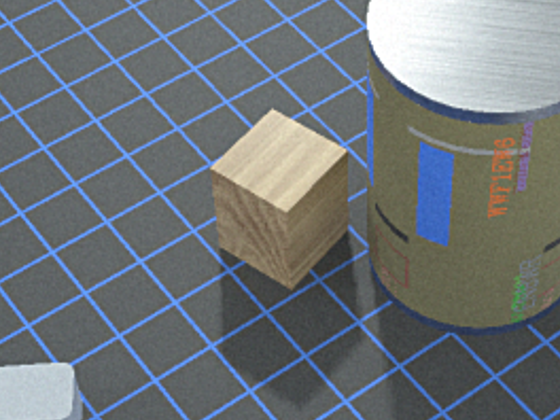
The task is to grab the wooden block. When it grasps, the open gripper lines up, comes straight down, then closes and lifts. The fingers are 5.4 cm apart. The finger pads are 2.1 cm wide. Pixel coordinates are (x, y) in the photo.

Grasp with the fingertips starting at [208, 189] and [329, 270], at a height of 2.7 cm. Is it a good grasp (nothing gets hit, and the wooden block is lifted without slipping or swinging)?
Yes.
